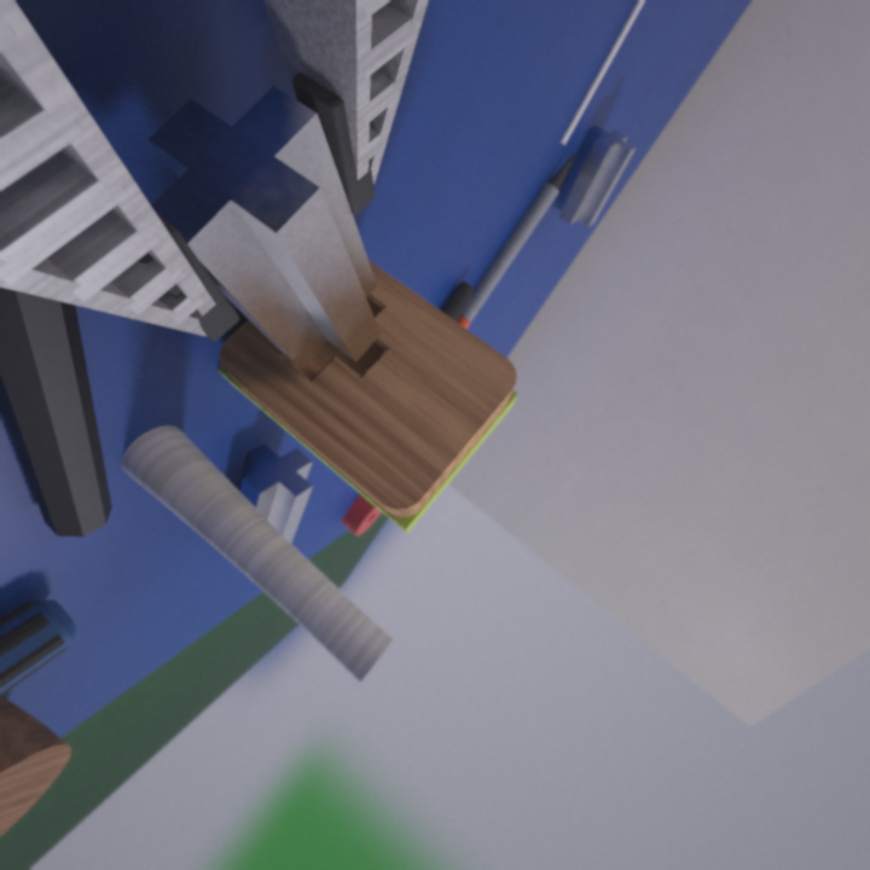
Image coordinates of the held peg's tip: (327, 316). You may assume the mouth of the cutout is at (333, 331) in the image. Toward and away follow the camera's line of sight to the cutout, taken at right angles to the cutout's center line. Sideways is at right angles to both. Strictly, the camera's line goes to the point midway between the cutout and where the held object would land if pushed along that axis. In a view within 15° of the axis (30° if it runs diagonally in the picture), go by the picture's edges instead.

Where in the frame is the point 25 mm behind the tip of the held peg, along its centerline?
(294, 263)
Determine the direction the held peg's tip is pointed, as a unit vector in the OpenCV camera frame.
[0.08, 0.23, 0.97]
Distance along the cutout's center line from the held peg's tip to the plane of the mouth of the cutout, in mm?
11 mm
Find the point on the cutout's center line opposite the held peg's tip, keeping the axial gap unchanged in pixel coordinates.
(325, 310)
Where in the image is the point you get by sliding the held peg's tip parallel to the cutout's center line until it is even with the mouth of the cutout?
(334, 336)
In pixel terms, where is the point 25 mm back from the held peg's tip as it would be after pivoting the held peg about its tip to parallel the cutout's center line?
(303, 254)
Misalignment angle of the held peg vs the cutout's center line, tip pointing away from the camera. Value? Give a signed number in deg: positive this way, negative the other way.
3
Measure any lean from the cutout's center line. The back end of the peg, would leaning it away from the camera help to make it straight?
Yes
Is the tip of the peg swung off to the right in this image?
Yes.
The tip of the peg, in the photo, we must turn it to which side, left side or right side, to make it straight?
left
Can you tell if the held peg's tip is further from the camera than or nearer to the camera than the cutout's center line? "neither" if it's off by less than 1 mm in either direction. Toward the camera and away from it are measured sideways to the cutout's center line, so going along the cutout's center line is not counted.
Nearer
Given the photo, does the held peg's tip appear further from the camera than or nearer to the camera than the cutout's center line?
Nearer
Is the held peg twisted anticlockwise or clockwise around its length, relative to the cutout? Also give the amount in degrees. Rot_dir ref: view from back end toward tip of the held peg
0°
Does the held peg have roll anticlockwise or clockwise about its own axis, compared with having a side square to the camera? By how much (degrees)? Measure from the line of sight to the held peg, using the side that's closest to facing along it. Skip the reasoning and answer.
19° anticlockwise
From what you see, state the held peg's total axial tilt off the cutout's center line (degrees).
7
